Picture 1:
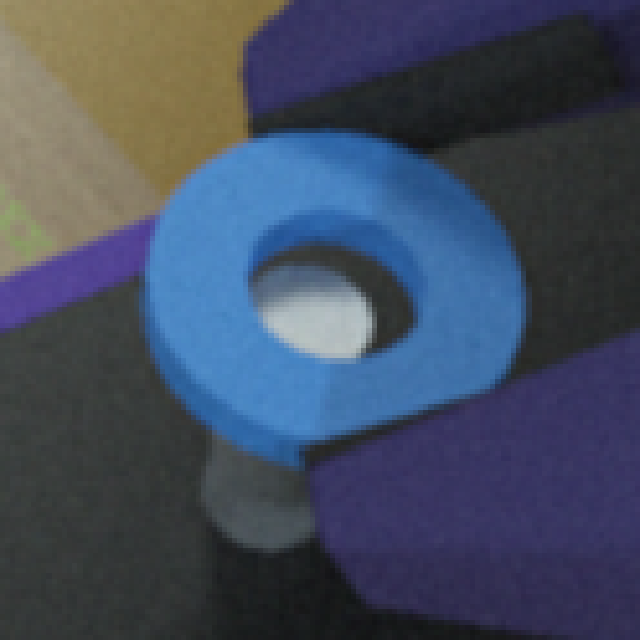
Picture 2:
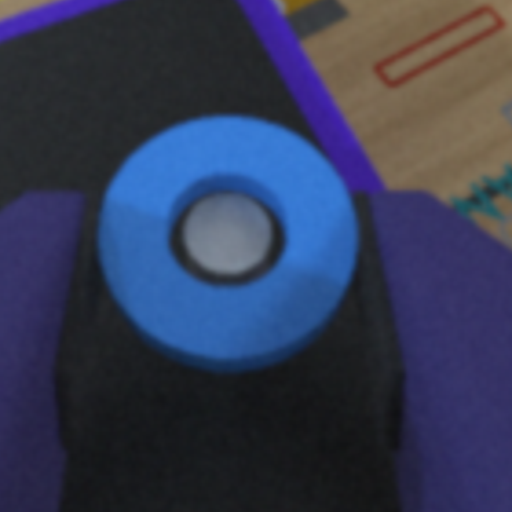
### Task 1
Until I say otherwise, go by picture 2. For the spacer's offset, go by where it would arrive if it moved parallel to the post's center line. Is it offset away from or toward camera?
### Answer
Toward

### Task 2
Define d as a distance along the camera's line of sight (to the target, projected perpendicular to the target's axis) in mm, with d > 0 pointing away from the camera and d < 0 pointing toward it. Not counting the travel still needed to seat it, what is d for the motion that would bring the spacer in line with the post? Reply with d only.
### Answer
1.6
